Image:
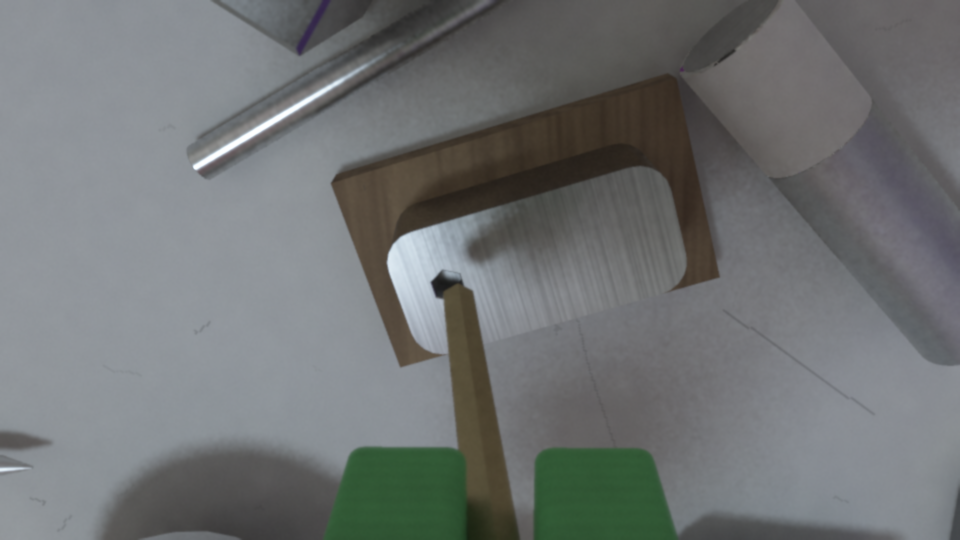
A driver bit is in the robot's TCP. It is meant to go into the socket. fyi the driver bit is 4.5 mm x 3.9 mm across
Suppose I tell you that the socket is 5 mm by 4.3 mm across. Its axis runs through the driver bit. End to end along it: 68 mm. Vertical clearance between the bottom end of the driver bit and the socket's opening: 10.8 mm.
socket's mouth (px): [448, 285]
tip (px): [458, 298]
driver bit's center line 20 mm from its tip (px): [468, 370]
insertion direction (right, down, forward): [-0.02, -0.35, 0.94]
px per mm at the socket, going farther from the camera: 6.4
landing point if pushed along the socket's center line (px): [458, 269]

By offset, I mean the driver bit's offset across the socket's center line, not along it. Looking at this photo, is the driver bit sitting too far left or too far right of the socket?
It's sitting too far right.

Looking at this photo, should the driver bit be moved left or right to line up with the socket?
It should be moved left.

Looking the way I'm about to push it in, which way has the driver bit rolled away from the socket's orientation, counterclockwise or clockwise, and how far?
Clockwise, 16.4°.

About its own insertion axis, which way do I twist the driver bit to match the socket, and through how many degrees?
Counterclockwise, through 16.4 degrees.

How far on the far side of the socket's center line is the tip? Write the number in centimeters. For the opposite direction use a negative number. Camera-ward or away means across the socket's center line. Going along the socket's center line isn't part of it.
-0.3

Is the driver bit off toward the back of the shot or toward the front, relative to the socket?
Toward the front

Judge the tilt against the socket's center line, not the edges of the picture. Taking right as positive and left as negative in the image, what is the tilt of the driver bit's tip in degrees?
-3.7°

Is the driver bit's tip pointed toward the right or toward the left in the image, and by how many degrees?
Toward the left, 3.7°

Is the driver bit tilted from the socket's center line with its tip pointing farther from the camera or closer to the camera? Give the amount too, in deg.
0.5° closer
